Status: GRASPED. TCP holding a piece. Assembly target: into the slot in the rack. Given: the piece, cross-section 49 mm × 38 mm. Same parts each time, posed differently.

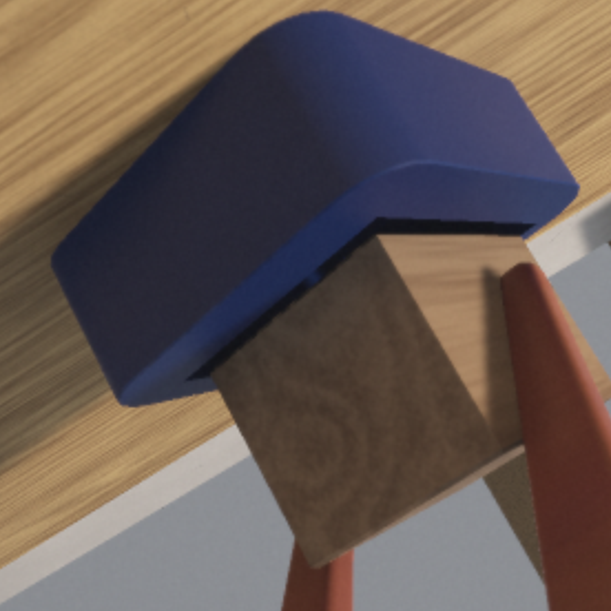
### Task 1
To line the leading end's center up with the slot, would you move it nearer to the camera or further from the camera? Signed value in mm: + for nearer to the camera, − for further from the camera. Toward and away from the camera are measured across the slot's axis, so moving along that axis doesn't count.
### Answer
0.0

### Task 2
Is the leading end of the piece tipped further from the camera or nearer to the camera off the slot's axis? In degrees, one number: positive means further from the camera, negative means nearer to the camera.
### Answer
0
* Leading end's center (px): [377, 295]
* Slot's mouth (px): [377, 295]
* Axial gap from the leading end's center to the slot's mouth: 0.1 mm

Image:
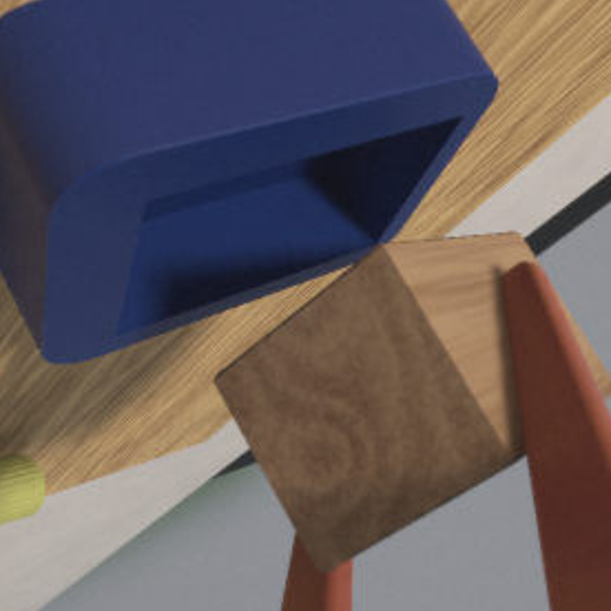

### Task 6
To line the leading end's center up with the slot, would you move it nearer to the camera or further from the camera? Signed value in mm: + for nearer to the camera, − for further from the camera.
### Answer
4.9

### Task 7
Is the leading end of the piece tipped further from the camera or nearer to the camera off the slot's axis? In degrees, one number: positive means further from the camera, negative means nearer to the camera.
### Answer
-2
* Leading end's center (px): [377, 296]
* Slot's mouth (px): [287, 228]
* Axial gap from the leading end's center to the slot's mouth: 16.8 mm

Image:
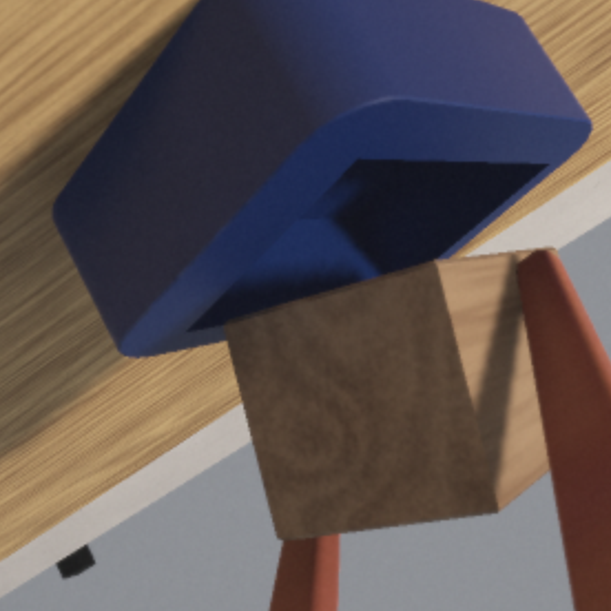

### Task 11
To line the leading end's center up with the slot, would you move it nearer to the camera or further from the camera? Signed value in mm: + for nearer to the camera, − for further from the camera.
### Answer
0.7

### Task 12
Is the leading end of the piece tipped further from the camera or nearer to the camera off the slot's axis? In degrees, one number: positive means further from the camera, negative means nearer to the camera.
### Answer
-12
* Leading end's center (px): [404, 279]
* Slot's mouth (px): [381, 241]
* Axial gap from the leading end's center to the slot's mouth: 7.5 mm

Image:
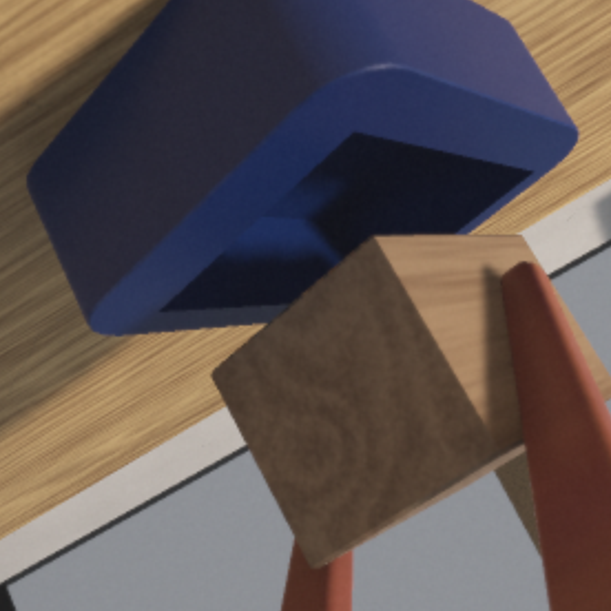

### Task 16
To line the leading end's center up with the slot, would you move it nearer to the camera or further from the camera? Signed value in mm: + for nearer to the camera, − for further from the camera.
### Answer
6.8

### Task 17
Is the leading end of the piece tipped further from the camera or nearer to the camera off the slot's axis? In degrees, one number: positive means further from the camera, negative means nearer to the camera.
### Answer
-2
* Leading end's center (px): [377, 295]
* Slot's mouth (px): [364, 235]
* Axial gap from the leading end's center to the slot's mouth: 8.3 mm

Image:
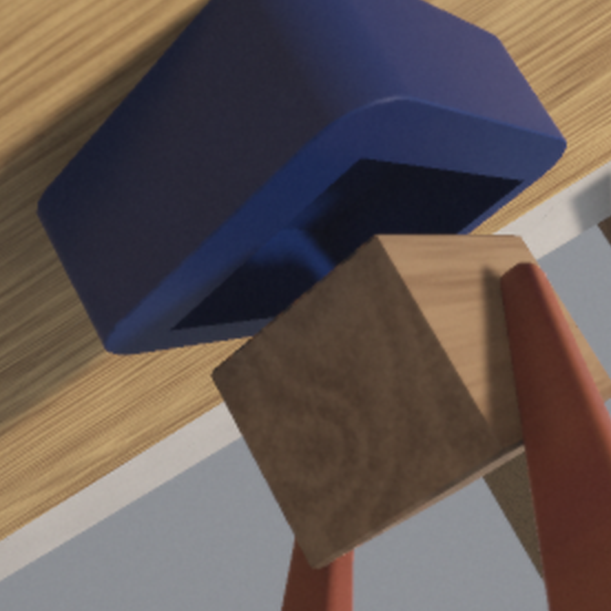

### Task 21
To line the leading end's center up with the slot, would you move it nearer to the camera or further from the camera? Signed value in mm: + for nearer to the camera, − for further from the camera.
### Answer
1.2

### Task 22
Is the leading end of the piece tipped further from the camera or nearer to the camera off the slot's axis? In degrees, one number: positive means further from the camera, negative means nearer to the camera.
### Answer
0
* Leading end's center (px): [377, 296]
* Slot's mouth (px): [364, 248]
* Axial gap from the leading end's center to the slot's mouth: 8.2 mm

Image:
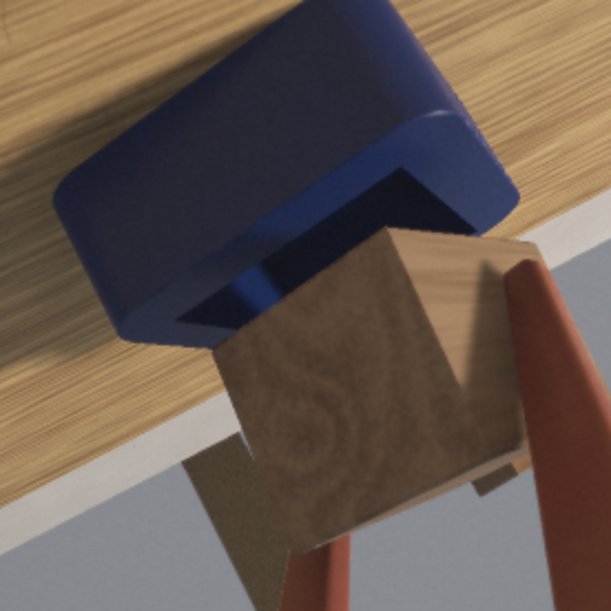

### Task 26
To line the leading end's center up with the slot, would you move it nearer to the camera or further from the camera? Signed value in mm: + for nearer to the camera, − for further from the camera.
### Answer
-10.6

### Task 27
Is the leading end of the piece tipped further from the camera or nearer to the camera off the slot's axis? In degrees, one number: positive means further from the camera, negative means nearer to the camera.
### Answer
0
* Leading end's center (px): [385, 289]
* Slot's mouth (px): [347, 269]
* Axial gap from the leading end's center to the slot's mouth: 9.7 mm

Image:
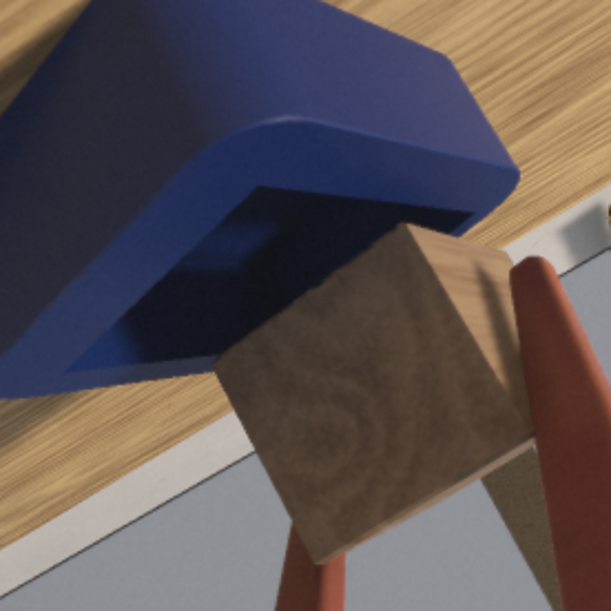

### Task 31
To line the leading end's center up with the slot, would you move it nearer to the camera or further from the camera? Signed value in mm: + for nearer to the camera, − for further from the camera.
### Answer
13.5

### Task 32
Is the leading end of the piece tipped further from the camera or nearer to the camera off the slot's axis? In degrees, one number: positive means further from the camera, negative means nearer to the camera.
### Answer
-2
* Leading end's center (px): [374, 298]
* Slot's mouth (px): [290, 284]
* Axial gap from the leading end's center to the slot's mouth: 4.3 mm

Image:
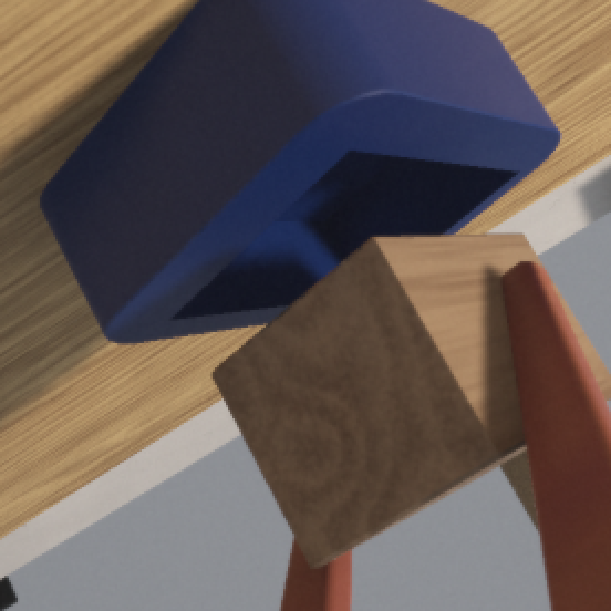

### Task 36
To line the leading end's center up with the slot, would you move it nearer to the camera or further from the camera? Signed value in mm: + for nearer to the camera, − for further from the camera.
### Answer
-1.3

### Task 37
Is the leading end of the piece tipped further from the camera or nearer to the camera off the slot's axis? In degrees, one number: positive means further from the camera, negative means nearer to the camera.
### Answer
0
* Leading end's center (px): [378, 295]
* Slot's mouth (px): [360, 239]
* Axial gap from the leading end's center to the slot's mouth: 10.7 mm
